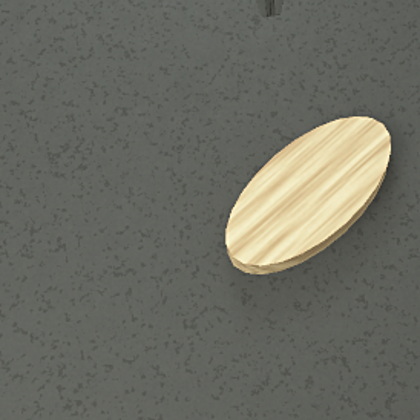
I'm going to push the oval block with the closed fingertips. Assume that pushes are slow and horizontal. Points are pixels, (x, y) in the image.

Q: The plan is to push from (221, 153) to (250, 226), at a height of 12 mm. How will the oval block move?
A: It slides, and turns counterclockwise by about 20° (seen from above).
